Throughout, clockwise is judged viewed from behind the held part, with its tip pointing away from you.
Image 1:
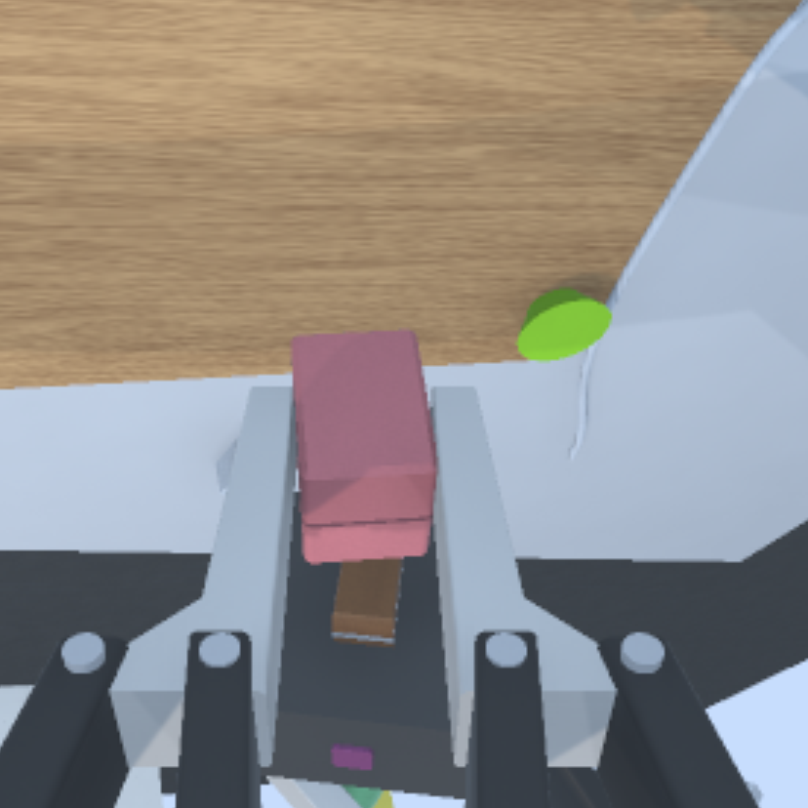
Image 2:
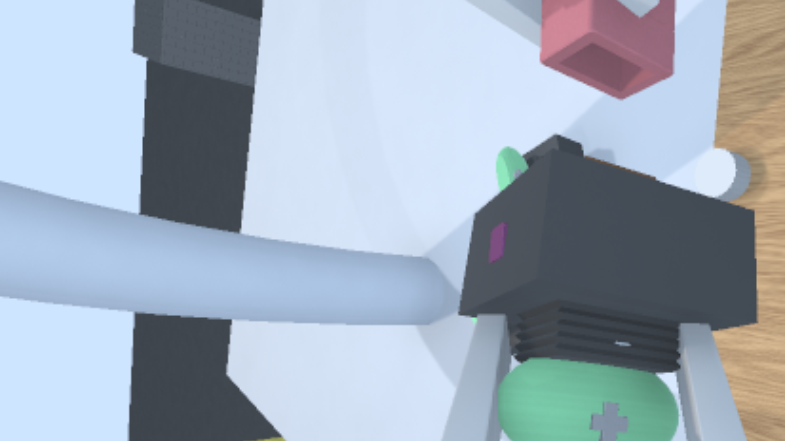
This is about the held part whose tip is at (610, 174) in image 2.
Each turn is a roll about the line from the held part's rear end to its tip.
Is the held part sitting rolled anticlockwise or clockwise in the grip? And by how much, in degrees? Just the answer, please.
29° clockwise
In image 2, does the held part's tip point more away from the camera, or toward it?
Away
